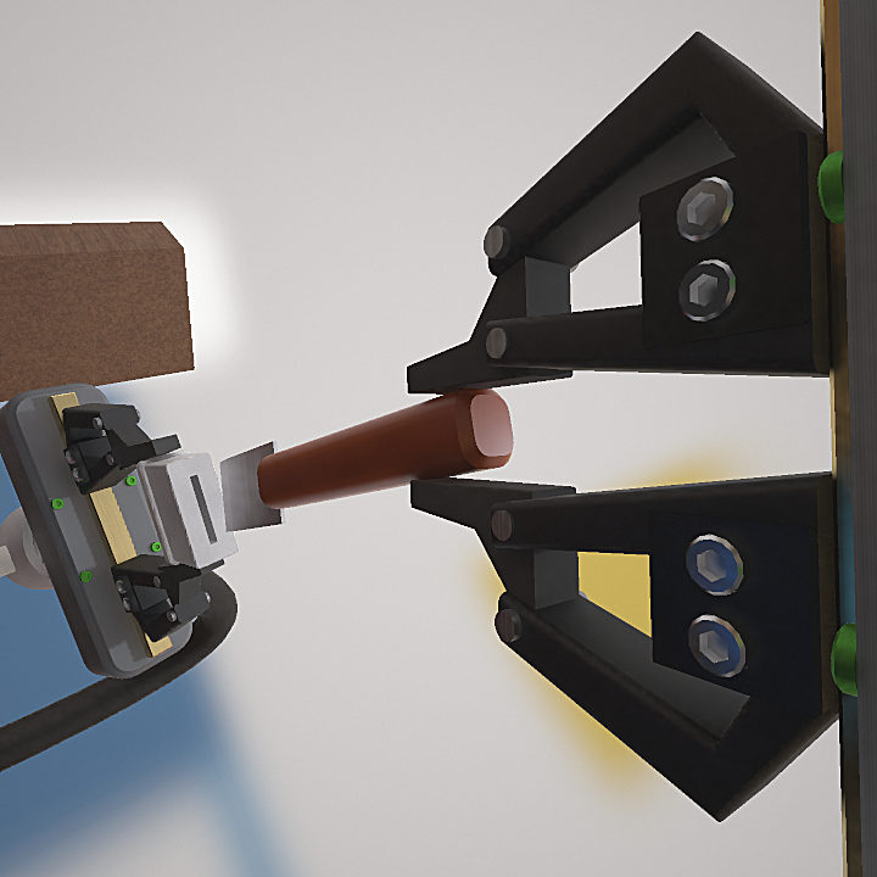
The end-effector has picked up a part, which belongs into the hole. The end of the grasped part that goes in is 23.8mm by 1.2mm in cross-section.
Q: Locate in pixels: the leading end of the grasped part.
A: (223, 496)
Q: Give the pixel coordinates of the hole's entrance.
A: (203, 509)
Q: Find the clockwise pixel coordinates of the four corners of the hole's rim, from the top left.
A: (189, 476), (197, 474), (217, 541), (210, 544)
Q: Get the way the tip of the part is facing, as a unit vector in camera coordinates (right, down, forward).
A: [-0.68, 0.18, 0.71]
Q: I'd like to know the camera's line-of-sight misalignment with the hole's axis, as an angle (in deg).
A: 20
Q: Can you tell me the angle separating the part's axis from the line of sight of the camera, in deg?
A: 23
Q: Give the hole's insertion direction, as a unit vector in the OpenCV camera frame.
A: [-0.68, 0.05, 0.73]
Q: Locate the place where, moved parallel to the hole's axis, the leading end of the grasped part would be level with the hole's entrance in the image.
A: (206, 495)
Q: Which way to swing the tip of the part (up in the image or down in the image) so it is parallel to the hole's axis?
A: up
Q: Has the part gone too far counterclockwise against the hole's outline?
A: No
